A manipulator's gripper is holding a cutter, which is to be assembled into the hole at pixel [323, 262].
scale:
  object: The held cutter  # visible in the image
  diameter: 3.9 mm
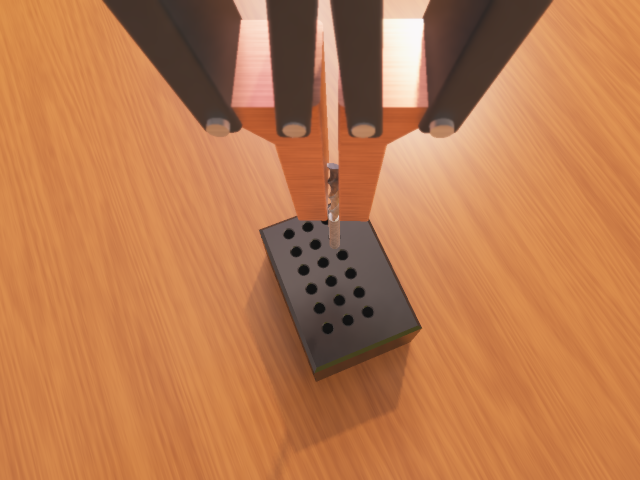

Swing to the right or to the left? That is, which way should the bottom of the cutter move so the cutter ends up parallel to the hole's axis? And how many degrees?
Left, 1.3°
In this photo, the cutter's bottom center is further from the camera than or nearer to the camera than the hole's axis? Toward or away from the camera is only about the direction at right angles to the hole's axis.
Nearer
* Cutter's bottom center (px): (334, 244)
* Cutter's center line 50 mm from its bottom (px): (333, 186)
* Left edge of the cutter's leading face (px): (329, 244)
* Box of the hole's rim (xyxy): [317, 257, 328, 267]
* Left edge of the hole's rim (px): (317, 262)
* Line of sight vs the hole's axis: 18.9°
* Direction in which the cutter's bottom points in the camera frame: [0.03, 0.37, 0.93]
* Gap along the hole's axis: 33 mm
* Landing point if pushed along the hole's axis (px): (333, 271)
